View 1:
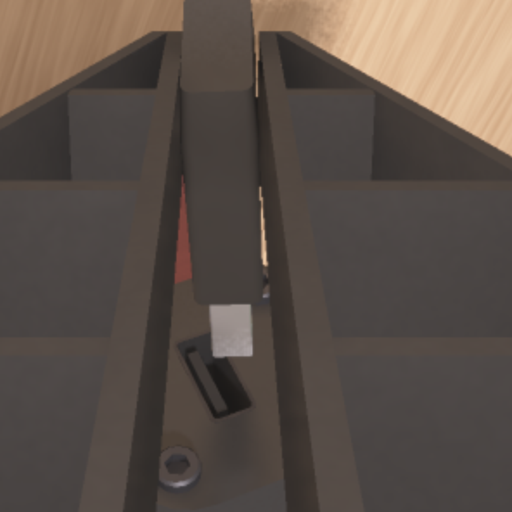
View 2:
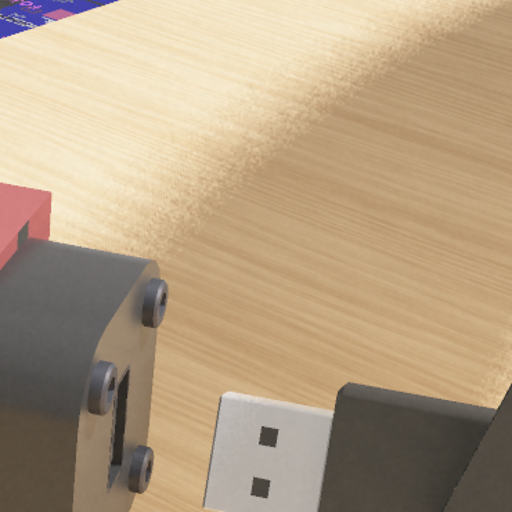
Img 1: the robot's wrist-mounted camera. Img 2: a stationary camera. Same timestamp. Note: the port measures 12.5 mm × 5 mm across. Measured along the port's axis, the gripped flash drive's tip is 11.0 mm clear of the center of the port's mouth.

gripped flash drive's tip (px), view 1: (232,316)
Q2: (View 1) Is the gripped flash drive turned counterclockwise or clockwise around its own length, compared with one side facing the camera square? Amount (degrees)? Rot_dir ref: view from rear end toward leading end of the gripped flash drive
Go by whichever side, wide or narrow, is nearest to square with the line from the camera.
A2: 2.1° clockwise
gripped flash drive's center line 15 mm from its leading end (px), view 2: (355,476)
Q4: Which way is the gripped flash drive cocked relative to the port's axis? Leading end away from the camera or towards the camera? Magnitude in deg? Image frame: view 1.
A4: 0.7° away
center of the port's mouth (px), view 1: (213,374)
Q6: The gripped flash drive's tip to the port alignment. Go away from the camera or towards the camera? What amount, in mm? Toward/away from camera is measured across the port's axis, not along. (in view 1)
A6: 0 mm
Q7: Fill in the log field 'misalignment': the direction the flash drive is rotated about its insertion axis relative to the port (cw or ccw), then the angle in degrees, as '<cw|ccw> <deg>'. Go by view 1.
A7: cw 23.3
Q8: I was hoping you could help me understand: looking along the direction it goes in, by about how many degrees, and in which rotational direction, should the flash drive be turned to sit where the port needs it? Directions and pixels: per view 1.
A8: 23.3° counterclockwise
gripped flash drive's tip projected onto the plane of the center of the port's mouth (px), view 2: (113,428)
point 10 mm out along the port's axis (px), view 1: (212,319)
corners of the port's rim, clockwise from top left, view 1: (175,344), (212,331), (253,406), (214,420)
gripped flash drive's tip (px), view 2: (214,449)
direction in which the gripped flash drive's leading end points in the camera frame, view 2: [-0.97, -0.15, 0.19]
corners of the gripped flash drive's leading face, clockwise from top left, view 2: (219,394), (226,390), (208,502), (201,509)
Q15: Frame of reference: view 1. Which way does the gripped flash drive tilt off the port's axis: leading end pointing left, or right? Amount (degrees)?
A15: 1.5° right
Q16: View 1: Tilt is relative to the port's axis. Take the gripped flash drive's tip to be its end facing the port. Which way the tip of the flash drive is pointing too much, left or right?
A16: It points too much to the right.
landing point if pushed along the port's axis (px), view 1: (233,376)
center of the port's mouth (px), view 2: (118,429)
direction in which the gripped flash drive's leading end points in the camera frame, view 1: [0.04, 0.78, 0.63]
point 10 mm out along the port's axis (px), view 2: (208,447)
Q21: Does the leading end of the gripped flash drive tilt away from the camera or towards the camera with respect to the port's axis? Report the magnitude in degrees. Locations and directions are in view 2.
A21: 1.4° towards
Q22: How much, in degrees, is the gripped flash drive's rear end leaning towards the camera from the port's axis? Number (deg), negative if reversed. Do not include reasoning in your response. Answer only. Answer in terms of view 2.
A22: -1.4
